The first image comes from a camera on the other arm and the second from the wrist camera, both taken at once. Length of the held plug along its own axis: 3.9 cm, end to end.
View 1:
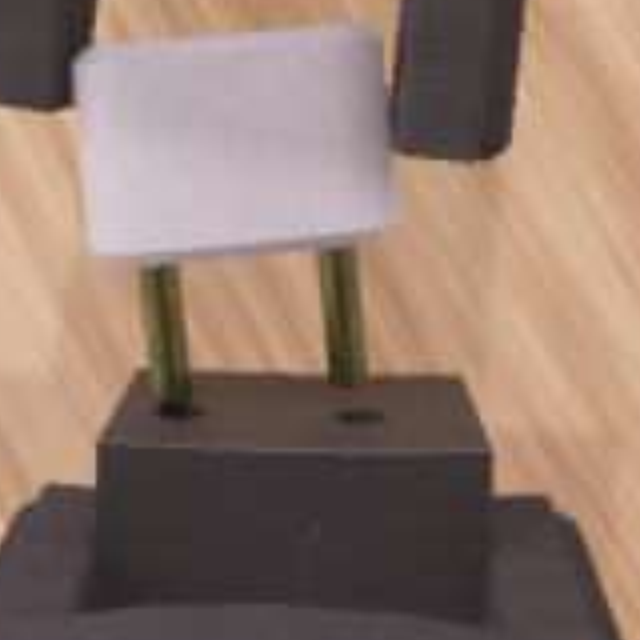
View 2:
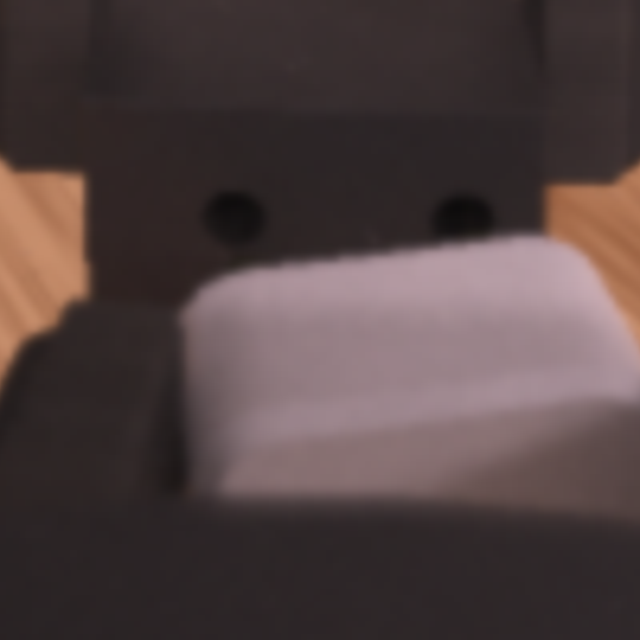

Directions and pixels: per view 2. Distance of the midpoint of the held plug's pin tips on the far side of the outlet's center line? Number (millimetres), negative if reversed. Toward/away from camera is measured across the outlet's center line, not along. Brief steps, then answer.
View 2: tip at (360, 265), outlet at (348, 221)
View 1: tip at (261, 392), outlet at (270, 415)
Let g be the gap along the axis, d the offset away from view 2's camera, and s the offset to the right in view 2
s ≈ 0.8 mm
In view 2 it looks 3.8 mm out along the axis: 0.45 g + 0.89 d - 0.01 s = 3.8
In view 1 it looks 2.4 mm out along the axis: 0.95 g + 0.31 d - 0.01 s = 2.4
Solving: g = 1.4 mm, d = 3.6 mm
Answer: 3.6
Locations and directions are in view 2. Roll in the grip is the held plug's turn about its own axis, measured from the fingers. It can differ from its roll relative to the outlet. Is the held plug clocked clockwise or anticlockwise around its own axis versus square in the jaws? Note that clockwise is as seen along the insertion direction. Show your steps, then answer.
Across its tip, its midline runs from (222, 280) to (497, 247)
Square in the fingers, that would run from (221, 269) to (497, 258)
So it's rolled about 5° anticlockwise
Answer: anticlockwise
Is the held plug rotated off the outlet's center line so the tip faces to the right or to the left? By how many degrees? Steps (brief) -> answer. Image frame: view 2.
Tip at (360, 265)
30 mm back along its center line: (423, 458)
If it were straight, that would be at (373, 462)
The difference has a component of 49.6 px to the right
At about 14.59 px/mm, that's 49.6 / 14.59 = 3.4 mm
Its rear end leans asin(3.4 / 30) = 7° that way, so its tip points to the left
Answer: left, 7 degrees
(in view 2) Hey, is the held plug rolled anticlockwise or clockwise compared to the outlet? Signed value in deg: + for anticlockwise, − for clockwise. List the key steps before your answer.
Across its tip, its midline runs from (222, 280) to (497, 247)
Matched to the outlet, that would run from (221, 269) to (497, 258)
So it's rolled about 5° anticlockwise
Answer: 5
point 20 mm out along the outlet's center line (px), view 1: (272, 231)
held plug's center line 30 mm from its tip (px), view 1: (233, 120)
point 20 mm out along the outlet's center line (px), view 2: (354, 340)
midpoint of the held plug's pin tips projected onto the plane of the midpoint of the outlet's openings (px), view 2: (360, 257)
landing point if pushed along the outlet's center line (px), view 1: (261, 405)
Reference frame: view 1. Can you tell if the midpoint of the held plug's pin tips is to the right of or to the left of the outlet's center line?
left
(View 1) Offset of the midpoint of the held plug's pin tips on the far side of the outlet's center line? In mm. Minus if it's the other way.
3.5
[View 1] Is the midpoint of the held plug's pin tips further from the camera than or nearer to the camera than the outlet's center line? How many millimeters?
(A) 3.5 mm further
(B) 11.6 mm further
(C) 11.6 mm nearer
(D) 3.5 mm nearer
A
